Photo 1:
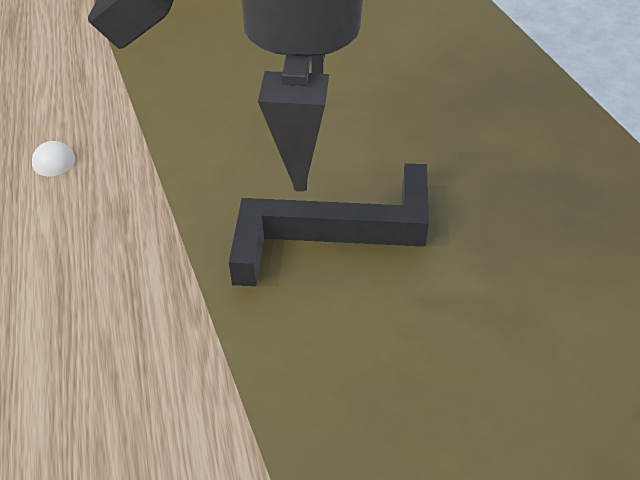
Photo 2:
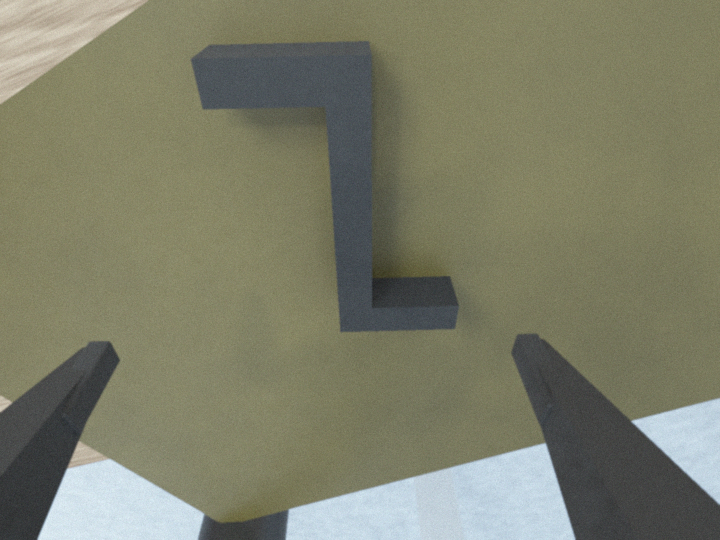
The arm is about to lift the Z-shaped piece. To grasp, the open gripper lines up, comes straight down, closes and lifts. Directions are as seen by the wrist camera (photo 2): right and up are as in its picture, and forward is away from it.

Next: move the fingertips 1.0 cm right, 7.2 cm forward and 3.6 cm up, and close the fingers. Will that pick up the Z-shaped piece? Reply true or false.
false

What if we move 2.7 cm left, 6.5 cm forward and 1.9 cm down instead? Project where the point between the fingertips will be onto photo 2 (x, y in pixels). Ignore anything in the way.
(265, 364)

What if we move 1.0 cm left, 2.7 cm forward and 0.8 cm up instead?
(294, 304)

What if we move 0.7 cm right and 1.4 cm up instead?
(344, 290)

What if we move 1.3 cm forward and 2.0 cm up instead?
(320, 268)

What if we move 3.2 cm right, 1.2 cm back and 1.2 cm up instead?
(450, 302)

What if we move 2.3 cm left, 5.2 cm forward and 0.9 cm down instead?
(270, 345)

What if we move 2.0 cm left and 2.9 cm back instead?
(193, 374)

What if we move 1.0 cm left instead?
(278, 346)
